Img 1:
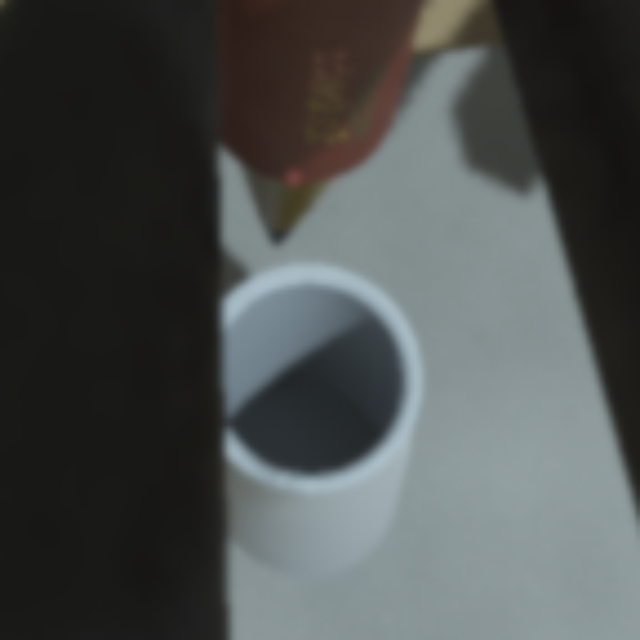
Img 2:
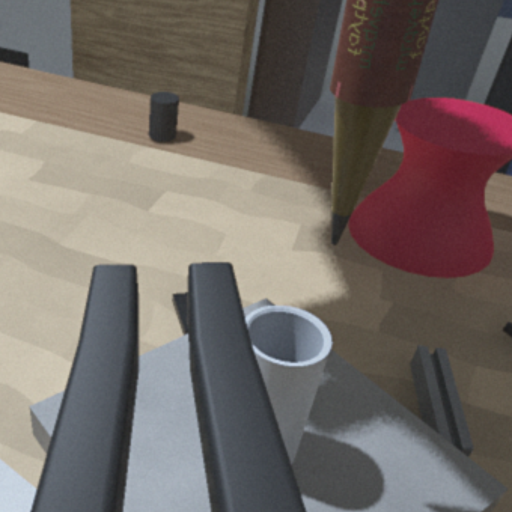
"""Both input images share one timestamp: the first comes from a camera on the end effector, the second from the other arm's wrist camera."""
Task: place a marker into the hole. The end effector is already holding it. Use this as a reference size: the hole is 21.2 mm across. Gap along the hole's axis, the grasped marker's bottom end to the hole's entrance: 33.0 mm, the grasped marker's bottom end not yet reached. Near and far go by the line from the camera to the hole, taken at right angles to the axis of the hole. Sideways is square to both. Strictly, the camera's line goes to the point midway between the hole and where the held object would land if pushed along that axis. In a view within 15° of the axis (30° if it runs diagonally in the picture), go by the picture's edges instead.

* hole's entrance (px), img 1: (308, 374)
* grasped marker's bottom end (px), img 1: (276, 238)
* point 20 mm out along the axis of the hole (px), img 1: (310, 323)
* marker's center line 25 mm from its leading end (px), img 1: (290, 146)
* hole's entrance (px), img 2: (286, 334)
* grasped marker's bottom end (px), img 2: (334, 243)
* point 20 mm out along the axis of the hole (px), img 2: (300, 278)
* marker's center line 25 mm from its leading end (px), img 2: (356, 149)
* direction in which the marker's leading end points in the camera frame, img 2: [0.02, 0.74, 0.67]
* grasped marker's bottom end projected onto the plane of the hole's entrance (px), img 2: (306, 341)
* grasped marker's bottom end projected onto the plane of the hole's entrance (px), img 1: (278, 333)
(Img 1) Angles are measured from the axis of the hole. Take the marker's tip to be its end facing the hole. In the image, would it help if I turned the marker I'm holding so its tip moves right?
Yes
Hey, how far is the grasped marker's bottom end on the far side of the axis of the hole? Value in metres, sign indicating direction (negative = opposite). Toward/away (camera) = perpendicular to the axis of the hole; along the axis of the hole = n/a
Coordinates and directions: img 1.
0.005
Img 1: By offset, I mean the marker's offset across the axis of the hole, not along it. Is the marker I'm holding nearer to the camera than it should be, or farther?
It's farther than it should be.
